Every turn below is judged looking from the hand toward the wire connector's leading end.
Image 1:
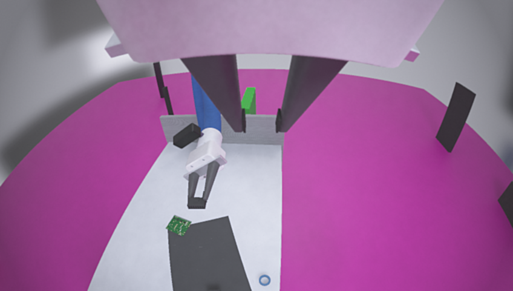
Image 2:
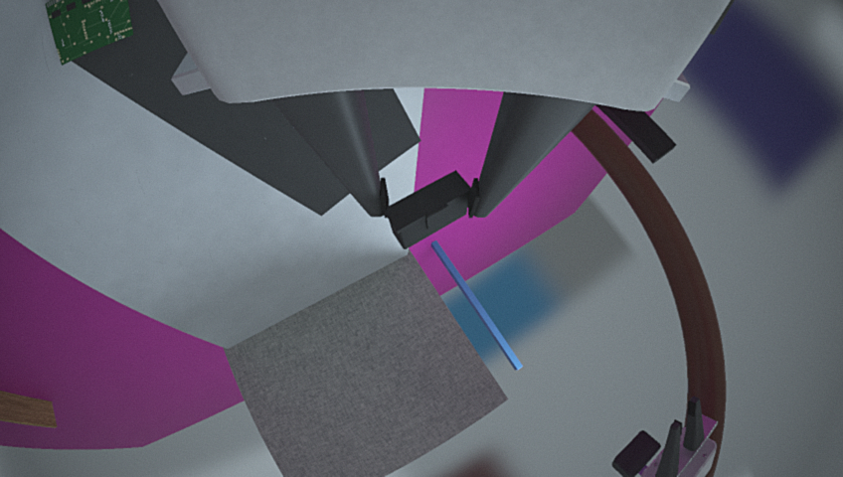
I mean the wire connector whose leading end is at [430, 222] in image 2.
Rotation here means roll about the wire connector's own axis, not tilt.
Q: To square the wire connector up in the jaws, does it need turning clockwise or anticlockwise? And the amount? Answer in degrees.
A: 31 degrees clockwise

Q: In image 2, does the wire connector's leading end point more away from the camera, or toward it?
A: Away

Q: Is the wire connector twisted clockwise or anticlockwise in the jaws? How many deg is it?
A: 31 degrees anticlockwise
